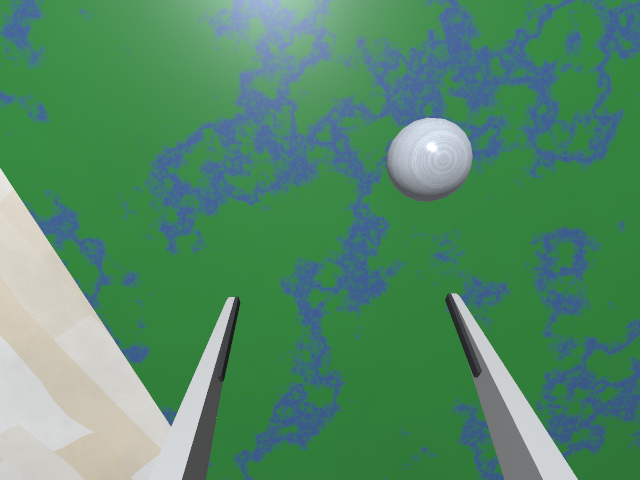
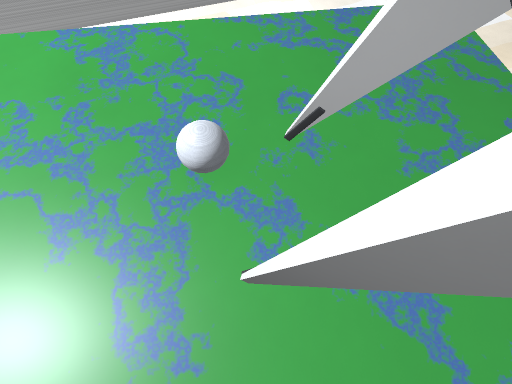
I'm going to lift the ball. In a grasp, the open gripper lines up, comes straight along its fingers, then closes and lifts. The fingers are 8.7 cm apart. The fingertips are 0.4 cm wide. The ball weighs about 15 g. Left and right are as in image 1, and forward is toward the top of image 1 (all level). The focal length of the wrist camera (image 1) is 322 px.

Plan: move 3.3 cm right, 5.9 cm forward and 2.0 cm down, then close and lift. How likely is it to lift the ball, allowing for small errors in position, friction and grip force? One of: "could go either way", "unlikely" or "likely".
likely

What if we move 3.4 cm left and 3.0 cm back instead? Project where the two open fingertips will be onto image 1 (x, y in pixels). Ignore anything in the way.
[166, 364] and [364, 361]
